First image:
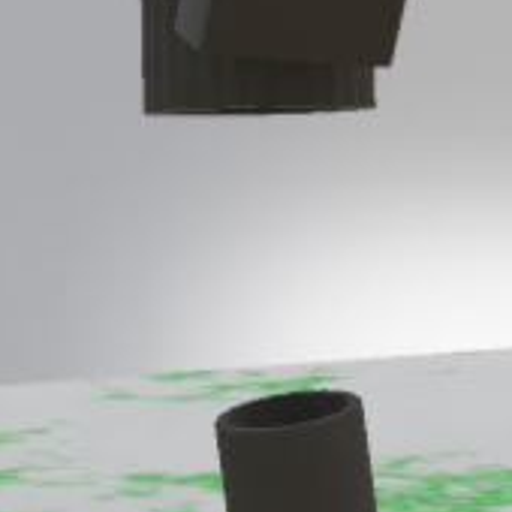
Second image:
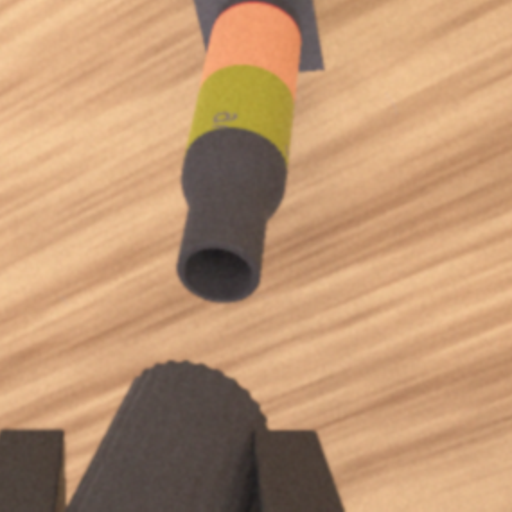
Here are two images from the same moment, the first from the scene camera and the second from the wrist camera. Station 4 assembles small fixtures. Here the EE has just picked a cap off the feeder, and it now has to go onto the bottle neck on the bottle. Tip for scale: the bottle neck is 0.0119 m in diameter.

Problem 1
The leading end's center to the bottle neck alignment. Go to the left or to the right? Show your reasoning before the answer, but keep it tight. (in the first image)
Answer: Leading end at (260, 111), bottle neck at (288, 409)
Gap along the axis ≈ 25.1 mm
Pushed straight on, it lands at (300, 408)
Its miss has a component of 12.6 px to the right
Scale that way ≈ 12.6 px/mm
Offset = 12.6 / 12.6 = 1.0 mm
So: left
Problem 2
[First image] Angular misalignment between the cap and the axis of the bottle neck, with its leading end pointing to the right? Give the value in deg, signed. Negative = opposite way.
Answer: -6
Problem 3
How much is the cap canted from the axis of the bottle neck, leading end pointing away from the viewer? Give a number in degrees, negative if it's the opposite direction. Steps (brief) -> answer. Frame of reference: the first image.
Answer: If it were straight, the cap would be seen about 81° from end-on
It's seen about 92° from end-on
Its back end leans 92 - 81 = 11° away from the viewer, so its leading end points toward the viewer
So: -11
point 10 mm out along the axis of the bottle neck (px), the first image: (272, 292)
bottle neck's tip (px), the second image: (218, 274)
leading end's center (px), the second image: (197, 423)
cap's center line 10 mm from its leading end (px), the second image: (170, 486)
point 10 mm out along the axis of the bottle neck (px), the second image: (209, 329)
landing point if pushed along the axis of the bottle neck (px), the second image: (221, 269)
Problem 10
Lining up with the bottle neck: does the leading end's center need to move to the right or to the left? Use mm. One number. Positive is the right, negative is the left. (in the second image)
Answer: -0.4
